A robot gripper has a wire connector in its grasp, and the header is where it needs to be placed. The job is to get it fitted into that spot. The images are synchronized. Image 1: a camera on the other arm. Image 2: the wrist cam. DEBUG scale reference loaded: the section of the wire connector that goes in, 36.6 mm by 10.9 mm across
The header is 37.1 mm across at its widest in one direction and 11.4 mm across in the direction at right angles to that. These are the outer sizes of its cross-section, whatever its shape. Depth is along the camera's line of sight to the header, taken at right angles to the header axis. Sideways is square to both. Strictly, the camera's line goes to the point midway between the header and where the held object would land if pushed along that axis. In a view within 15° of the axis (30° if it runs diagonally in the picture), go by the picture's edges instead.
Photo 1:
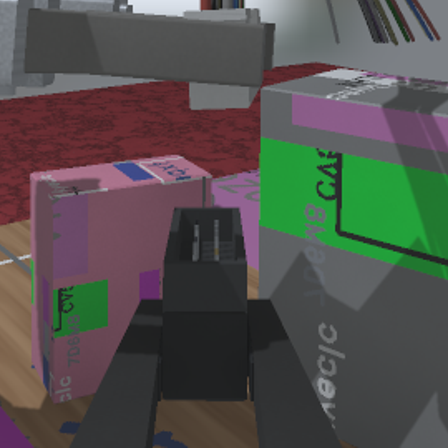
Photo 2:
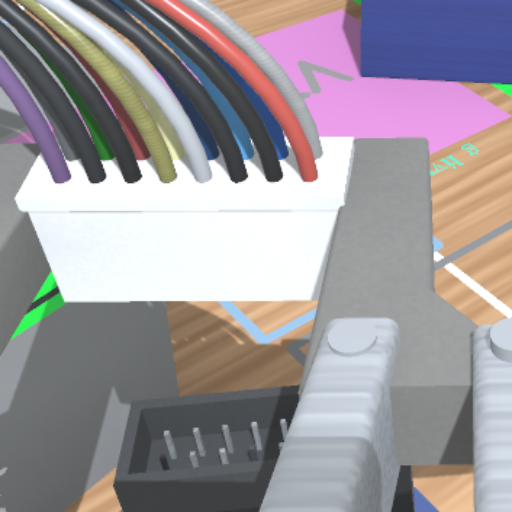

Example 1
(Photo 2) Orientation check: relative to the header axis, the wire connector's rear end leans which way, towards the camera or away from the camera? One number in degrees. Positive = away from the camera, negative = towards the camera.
-2.8
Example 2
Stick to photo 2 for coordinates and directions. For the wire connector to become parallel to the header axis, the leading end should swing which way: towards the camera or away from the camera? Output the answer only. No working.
towards
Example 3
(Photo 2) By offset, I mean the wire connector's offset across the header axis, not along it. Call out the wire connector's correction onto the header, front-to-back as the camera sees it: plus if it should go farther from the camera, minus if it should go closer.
-5.2 mm
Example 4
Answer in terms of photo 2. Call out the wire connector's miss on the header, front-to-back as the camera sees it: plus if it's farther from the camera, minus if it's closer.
+5.2 mm
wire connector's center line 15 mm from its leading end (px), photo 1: (225, 24)
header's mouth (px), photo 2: (266, 427)
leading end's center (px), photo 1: (229, 97)
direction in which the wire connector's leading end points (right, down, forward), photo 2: [0.00, 0.77, 0.64]
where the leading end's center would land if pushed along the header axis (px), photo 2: (248, 403)
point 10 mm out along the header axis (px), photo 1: (206, 181)
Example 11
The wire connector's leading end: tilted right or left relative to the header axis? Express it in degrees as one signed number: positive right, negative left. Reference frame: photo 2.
0.7
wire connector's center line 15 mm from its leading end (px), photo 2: (195, 185)
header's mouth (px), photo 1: (206, 232)
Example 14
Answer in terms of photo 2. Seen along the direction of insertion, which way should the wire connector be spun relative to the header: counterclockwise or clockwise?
It should be spun counterclockwise.
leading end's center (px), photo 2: (217, 271)
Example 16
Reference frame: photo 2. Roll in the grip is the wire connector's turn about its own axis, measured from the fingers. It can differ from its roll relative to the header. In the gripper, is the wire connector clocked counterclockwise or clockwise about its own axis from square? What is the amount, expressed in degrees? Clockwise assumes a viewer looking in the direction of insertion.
0.0°
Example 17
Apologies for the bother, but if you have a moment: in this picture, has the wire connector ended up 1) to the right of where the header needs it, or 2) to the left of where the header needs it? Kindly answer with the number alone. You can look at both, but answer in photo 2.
2
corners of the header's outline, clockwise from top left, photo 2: (141, 408), (393, 384), (396, 446), (127, 474)
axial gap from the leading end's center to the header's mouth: 26.5 mm
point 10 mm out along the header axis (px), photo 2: (255, 380)
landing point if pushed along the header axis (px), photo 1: (229, 228)
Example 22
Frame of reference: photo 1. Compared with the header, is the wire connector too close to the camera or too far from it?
Too far
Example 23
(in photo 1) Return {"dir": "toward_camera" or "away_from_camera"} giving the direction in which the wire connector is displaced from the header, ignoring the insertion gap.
{"dir": "away_from_camera"}
